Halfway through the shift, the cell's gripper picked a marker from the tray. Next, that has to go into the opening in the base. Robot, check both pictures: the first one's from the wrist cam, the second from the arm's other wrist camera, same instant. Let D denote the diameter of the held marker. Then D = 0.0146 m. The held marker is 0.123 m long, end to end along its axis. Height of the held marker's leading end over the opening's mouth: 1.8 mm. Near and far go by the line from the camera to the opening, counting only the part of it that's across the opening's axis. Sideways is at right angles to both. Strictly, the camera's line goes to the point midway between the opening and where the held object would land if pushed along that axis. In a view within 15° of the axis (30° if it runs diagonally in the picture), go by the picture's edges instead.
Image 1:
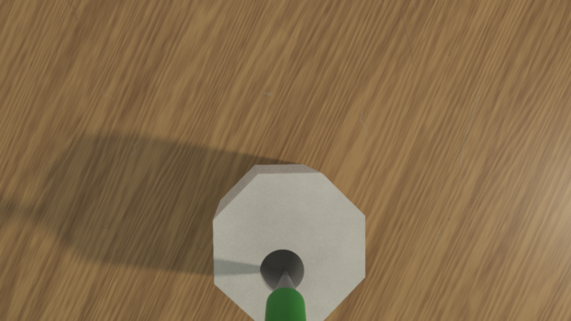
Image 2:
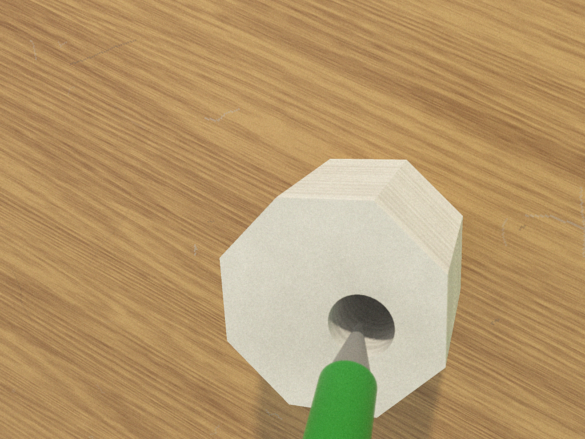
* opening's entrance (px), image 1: (282, 271)
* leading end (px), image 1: (285, 272)
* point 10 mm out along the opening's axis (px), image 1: (284, 279)
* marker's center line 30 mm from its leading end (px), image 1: (285, 308)
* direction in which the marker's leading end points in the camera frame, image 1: [0.00, -0.18, 0.98]
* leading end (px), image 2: (359, 324)
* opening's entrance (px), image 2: (360, 326)
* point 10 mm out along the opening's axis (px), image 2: (352, 342)
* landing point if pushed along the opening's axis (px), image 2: (360, 322)
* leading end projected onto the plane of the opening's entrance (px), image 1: (285, 271)
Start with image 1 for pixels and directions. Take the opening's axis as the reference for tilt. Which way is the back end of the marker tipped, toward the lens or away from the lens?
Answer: Away from the lens
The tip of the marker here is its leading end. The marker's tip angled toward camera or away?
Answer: toward
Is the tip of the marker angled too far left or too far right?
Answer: Too far right
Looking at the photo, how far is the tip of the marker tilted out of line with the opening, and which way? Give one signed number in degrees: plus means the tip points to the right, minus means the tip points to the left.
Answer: 7°
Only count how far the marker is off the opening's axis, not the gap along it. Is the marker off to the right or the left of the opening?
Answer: It's off to the right.
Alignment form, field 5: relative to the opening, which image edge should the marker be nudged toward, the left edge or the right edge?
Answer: Left edge
